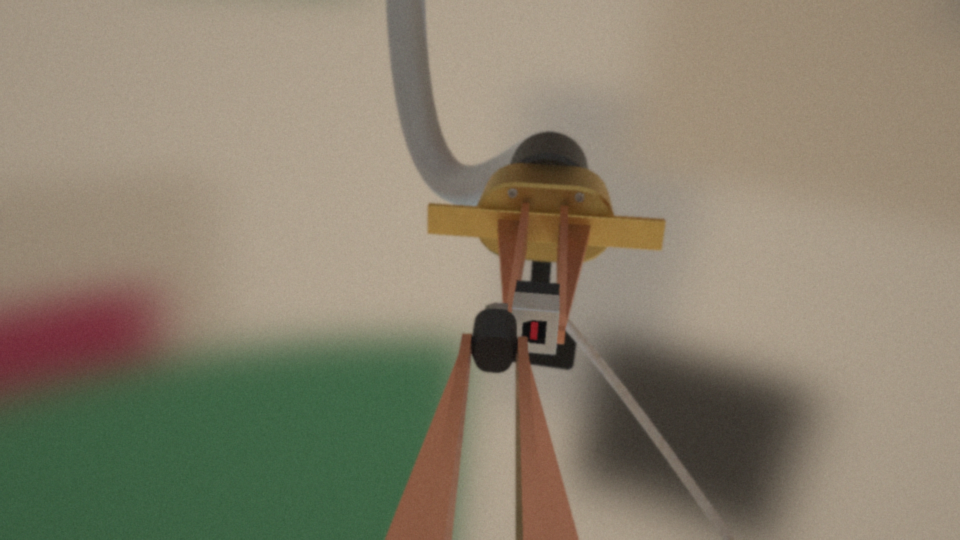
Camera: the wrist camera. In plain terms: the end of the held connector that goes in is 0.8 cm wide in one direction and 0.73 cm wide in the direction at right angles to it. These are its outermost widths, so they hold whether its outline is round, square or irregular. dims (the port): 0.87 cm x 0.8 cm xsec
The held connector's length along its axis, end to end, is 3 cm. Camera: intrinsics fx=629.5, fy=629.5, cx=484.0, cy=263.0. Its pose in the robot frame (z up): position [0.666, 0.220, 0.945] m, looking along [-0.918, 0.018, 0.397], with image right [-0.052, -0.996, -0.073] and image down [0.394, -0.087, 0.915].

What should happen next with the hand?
Swing the held connector's back end 3.7 degrees left and 4.1 degrees away from the camera, pivoting on its tip. Shift the held connector 13.2 mm right and 5.0 mm away from the camera. Then guide it straight in.

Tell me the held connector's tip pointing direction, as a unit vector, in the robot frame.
[-1.00, 0.00, 0.09]

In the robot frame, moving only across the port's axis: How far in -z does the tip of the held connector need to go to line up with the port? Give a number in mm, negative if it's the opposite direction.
-5.6

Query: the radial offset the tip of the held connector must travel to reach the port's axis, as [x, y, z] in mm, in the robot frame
[1.0, -13.0, 5.6]

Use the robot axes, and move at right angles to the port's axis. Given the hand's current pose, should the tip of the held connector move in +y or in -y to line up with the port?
-y

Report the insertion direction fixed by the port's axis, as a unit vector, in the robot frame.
[-1.00, -0.07, 0.02]
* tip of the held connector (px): (496, 313)
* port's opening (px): (534, 331)
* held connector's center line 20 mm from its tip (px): (494, 339)
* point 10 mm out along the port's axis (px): (532, 346)
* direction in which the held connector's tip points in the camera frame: [0.04, -0.31, 0.95]
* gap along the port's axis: 1.2 mm
